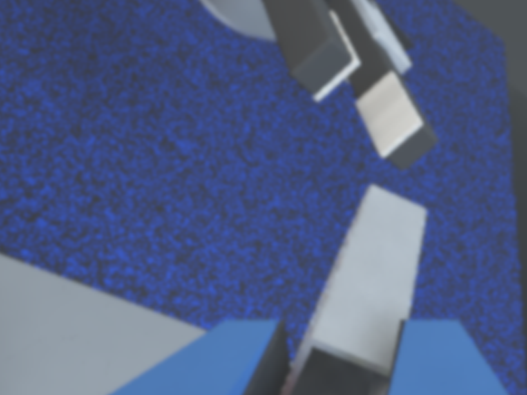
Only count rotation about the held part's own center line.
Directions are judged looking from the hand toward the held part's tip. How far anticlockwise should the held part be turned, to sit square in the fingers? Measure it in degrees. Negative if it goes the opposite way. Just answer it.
26

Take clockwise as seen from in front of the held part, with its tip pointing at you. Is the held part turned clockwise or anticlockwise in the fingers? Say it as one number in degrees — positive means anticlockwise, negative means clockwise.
26

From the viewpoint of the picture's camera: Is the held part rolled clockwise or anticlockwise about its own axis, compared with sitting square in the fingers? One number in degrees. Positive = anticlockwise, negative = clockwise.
-26
